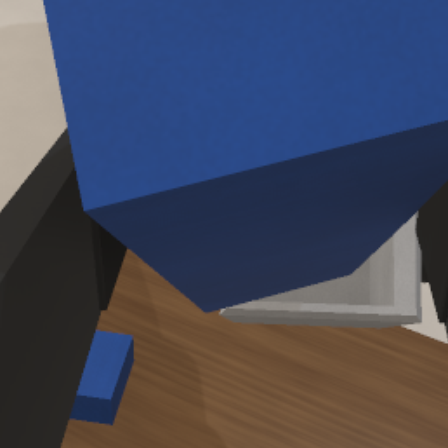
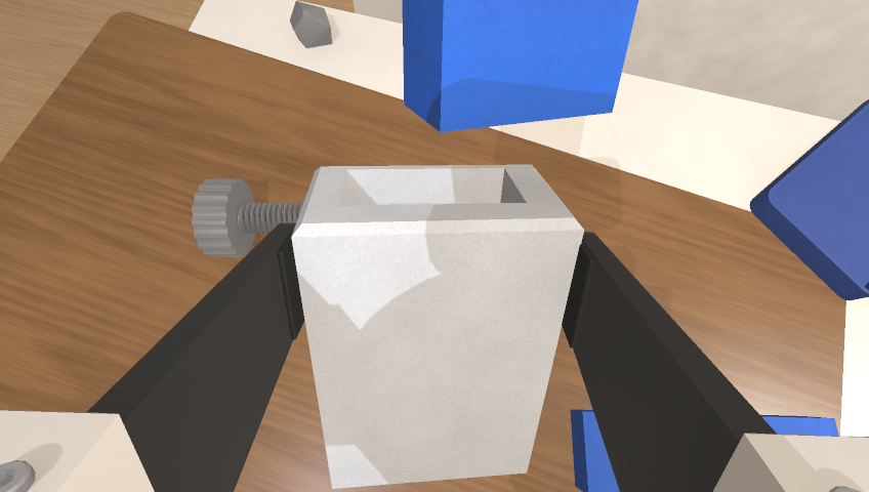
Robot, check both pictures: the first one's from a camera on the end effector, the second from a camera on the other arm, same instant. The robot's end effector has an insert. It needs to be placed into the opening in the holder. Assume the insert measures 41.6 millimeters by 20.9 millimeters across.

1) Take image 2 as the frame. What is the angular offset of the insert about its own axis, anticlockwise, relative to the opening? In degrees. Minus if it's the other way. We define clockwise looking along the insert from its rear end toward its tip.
17
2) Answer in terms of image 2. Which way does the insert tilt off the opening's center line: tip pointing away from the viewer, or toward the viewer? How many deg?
away, 1°
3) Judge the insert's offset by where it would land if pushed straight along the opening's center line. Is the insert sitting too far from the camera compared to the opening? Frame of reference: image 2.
Yes
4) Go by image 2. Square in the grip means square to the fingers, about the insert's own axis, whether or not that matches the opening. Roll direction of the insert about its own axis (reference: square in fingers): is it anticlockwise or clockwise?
anticlockwise
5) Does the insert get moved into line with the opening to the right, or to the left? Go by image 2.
left
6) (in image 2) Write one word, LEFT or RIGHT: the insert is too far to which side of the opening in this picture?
RIGHT
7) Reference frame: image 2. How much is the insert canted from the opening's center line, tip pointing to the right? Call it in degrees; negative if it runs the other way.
0
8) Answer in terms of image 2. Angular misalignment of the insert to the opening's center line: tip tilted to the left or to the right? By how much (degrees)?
0°
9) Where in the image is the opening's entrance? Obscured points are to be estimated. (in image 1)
[324, 267]
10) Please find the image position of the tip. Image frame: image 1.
[269, 257]
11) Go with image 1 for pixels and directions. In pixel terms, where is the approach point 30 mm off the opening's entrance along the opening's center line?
[332, 256]
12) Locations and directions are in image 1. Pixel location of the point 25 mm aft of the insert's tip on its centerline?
[270, 243]
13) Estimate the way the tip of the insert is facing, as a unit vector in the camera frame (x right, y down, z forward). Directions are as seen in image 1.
[-0.01, 0.28, 0.96]
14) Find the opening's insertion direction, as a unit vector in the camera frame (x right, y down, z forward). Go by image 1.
[0.00, 0.26, 0.97]
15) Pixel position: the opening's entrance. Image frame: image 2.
[430, 185]
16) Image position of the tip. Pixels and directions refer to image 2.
[506, 108]
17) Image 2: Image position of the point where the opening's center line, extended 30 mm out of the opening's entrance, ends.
[433, 51]
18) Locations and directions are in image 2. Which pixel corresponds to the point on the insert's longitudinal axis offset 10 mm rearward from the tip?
[511, 61]
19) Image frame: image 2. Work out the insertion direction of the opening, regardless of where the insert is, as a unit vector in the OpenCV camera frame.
[-0.03, 0.86, 0.52]
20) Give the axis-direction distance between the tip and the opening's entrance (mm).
18.5 mm
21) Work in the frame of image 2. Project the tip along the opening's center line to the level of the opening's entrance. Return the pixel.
[498, 184]
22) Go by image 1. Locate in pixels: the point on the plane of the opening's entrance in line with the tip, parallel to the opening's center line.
[269, 264]
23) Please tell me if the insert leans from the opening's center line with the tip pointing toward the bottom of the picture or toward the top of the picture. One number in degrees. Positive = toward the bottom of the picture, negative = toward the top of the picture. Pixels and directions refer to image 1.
1
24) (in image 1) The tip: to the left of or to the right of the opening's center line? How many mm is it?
left, 16.7 mm
